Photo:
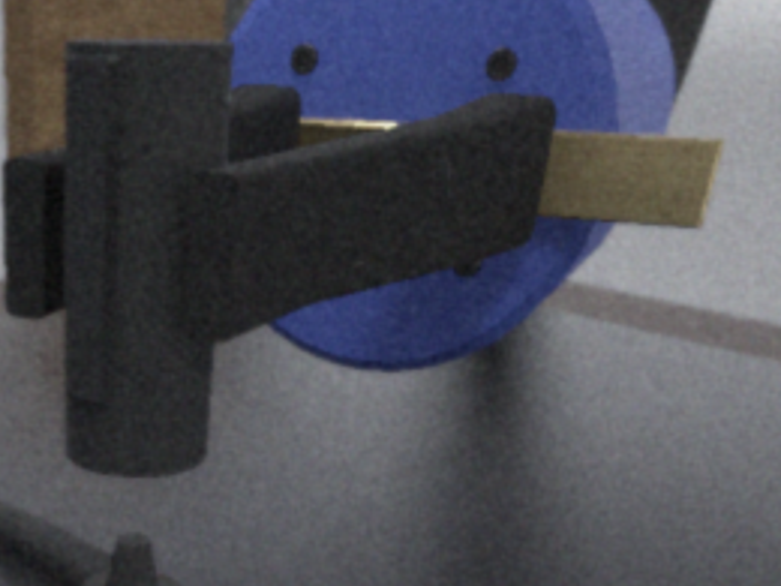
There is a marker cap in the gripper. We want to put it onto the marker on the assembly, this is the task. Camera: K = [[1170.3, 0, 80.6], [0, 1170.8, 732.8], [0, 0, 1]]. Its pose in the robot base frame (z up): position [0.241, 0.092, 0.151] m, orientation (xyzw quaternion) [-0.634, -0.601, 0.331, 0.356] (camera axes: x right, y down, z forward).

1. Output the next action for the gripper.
It's lined up and straight, so guide it straight on.

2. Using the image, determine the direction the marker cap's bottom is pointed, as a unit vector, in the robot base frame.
[0.00, 0.00, -1.00]

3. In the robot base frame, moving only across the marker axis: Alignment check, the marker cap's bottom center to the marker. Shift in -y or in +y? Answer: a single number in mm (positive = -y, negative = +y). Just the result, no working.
-0.1

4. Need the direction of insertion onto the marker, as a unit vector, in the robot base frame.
[0.00, 0.00, -1.00]

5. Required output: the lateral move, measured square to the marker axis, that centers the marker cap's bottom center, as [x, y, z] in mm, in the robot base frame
[-0.2, 0.1, 0.0]

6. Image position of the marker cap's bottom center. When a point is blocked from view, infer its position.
[135, 454]

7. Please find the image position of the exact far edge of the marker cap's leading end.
[136, 432]

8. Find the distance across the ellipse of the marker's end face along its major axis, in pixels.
34 px

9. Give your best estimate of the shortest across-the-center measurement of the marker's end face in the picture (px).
13 px

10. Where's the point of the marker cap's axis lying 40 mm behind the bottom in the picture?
[147, 94]

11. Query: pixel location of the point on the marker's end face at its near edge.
[133, 546]

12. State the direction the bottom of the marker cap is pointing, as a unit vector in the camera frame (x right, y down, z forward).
[-0.01, 0.85, 0.53]

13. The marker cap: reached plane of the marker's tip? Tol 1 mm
No

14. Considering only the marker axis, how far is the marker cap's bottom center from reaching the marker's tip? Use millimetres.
11.6 mm

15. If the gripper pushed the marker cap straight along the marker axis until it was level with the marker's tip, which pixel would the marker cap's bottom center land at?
[132, 540]

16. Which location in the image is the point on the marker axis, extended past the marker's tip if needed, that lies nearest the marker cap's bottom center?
[136, 453]

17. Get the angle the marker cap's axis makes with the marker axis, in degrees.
0°
